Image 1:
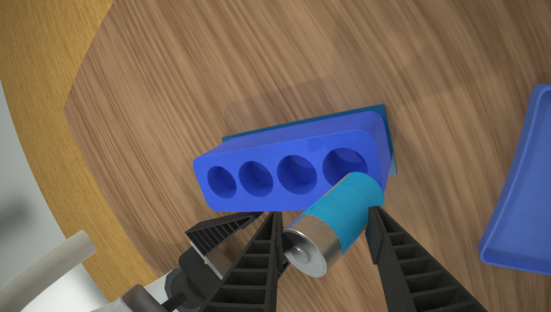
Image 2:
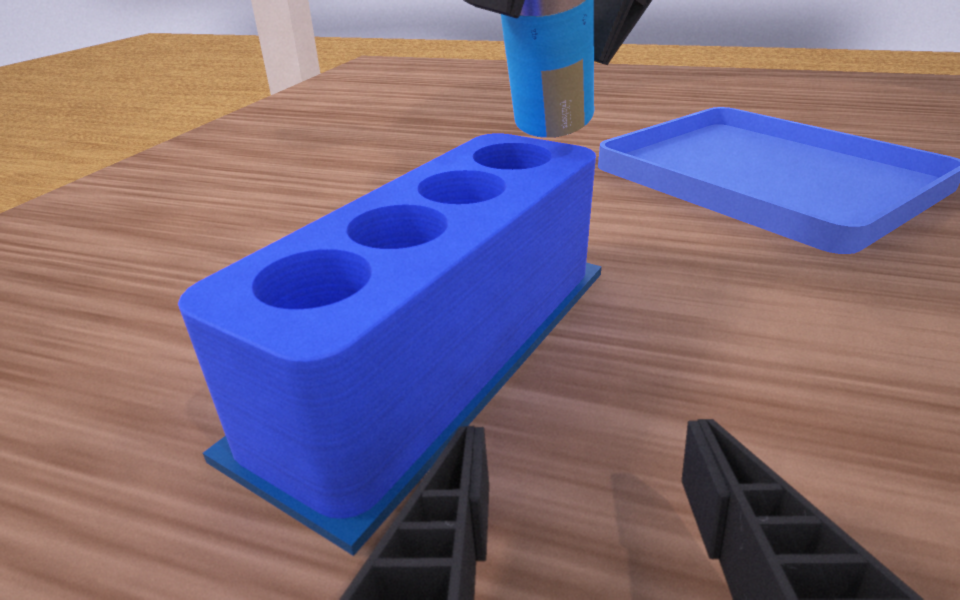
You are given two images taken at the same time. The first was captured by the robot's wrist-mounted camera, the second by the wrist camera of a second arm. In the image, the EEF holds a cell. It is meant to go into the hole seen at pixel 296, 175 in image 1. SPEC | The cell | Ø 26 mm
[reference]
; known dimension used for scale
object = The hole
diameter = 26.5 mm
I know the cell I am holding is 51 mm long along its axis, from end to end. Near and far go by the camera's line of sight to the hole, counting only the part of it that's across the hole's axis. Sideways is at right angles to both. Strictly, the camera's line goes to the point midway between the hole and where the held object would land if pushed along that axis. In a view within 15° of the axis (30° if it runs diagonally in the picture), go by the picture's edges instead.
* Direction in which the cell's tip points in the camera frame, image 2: [0.17, 0.61, 0.77]
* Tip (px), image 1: (362, 193)
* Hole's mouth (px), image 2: (461, 186)
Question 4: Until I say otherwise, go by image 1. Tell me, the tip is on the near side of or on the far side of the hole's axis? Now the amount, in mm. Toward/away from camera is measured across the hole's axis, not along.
Near side, 21.5 mm
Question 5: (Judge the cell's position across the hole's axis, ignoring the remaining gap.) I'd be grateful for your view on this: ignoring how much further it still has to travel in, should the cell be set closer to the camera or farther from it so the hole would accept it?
farther
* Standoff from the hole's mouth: 12.2 mm
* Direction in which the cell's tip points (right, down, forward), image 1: [0.70, -0.42, 0.58]
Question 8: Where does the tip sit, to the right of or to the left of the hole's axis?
Right
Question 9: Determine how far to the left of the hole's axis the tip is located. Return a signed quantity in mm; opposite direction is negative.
-36.6
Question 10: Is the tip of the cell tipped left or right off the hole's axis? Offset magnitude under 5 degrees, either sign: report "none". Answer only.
Right
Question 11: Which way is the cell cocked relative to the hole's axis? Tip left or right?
Right
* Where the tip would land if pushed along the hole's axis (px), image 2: (552, 150)
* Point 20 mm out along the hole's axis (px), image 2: (459, 118)
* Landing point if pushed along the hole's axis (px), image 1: (366, 183)
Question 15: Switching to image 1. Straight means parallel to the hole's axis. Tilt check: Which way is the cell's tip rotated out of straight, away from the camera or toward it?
The tip is rotated 16° toward the camera.
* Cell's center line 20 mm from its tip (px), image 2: (549, 56)
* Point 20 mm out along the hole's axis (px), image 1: (282, 190)
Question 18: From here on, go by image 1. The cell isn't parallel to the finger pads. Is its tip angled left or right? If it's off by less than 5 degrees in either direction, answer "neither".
Right
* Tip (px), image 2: (553, 113)
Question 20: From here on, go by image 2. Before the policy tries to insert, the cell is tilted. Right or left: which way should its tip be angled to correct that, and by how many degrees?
Left, 7 degrees
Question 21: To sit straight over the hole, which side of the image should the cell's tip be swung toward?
Left
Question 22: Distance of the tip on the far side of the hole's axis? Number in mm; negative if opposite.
31.5
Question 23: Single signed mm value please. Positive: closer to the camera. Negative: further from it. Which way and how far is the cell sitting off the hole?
-31.5
